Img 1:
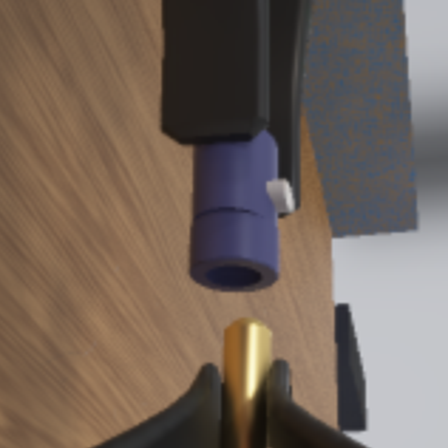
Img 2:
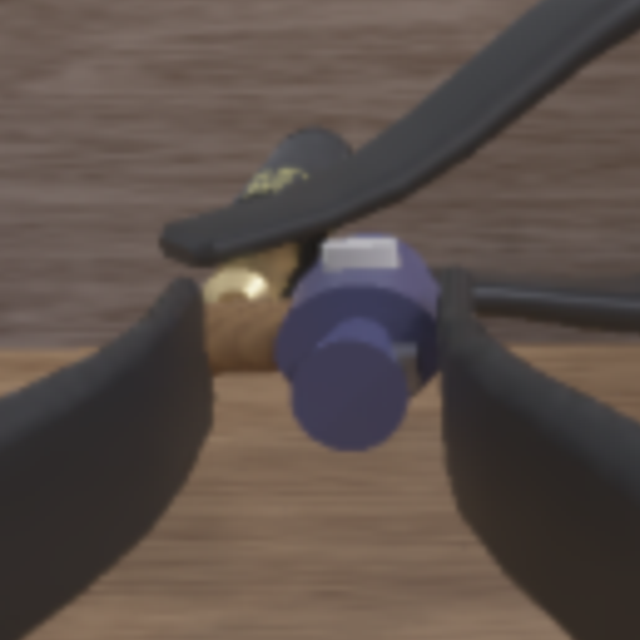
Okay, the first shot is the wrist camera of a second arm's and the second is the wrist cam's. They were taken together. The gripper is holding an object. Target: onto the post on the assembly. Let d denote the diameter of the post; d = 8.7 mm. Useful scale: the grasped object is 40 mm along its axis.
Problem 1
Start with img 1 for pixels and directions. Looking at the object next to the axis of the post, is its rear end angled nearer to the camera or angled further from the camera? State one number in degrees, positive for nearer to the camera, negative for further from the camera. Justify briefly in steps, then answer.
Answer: Leading end at (234, 276)
20 mm back along its center line: (235, 168)
If it were straight, that would be at (238, 167)
The difference has a component of 0.8 px further from the camera
At about 2.91 px/mm, that's 0.8 / 2.91 = 0.3 mm
Its rear end leans asin(0.3 / 20) = 1° that way, so its leading end points nearer to the camera
Answer: -1
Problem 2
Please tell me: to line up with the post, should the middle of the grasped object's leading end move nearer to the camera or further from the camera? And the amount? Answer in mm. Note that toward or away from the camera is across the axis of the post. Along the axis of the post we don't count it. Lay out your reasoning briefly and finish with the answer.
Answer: Img 1: leading end at (234, 276), post at (248, 321)
Img 2: leading end at (371, 292), post at (234, 308)
Let g be the gap along the axis, d the offset away from img 1's camera, and s the offset to the right in img 1
s ≈ -2.7 mm
In img 1 it looks 7.3 mm out along the axis: 0.95 g - 0.33 d = 7.3
In img 2 it looks -9.6 mm out along the axis: 0.27 g + 0.71 d - 0.65 s = -9.6
Solving: g = 1.9 mm, d = -16.7 mm
Answer: further, 16.7 mm
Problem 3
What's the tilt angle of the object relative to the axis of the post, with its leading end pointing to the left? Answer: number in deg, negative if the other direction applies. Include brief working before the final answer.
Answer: Leading end at (234, 276)
20 mm back along its center line: (235, 168)
If it were straight, that would be at (238, 167)
The difference has a component of 2.5 px to the left
At about 5.92 px/mm, that's 2.5 / 5.92 = 0.4 mm
Its rear end leans asin(0.4 / 20) = 1° that way, so its leading end points to the right
Answer: -1
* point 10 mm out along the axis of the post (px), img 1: (249, 270)
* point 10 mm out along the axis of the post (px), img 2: (223, 328)
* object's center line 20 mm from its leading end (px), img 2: (361, 338)
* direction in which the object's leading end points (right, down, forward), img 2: [-0.08, -0.27, 0.96]
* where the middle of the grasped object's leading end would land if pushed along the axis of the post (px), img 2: (372, 289)
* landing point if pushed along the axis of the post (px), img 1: (233, 288)
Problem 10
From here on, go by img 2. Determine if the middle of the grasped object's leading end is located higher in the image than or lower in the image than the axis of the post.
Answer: higher
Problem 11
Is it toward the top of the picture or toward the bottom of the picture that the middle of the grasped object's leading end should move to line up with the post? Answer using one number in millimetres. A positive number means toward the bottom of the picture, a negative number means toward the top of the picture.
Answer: 2.0
